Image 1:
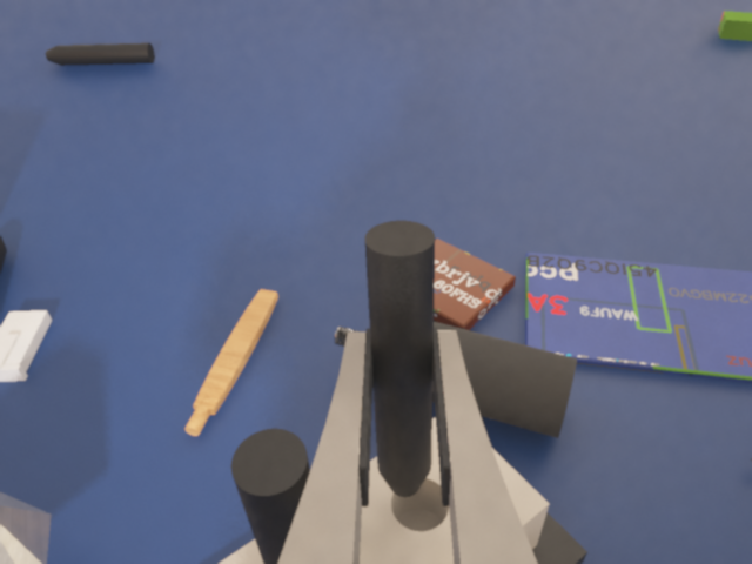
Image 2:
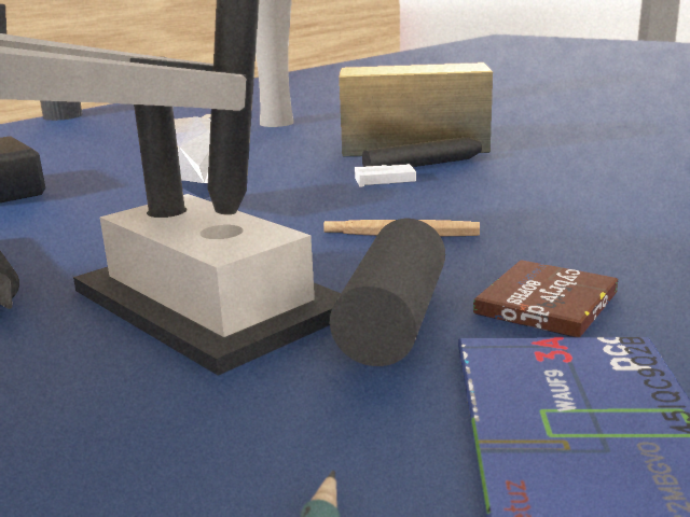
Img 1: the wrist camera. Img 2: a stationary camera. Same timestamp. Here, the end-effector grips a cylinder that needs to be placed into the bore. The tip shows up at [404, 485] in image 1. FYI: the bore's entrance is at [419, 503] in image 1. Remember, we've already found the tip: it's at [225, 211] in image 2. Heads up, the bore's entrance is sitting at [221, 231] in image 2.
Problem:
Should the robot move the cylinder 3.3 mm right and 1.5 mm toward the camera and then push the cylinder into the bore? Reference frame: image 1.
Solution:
No. Tilt the cylinder's back end 8° toward the camera, pivoting on its tip. Then make that move, and push it straight in.
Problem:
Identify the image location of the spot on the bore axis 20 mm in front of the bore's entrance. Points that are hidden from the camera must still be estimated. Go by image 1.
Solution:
[421, 453]
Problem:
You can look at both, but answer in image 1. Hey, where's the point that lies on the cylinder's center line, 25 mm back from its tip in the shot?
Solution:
[403, 401]
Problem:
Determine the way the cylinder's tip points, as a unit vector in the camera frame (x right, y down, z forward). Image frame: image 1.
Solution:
[0.04, 0.83, 0.56]
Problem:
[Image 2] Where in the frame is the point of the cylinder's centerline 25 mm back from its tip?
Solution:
[230, 126]
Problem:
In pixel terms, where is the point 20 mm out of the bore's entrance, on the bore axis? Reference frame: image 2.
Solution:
[214, 164]
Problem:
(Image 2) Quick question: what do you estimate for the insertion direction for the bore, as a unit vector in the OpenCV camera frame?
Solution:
[0.04, 0.93, 0.38]
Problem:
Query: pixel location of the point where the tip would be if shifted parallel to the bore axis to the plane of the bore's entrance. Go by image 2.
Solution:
[227, 227]
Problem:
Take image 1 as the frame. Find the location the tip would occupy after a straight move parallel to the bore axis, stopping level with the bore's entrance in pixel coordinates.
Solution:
[404, 496]
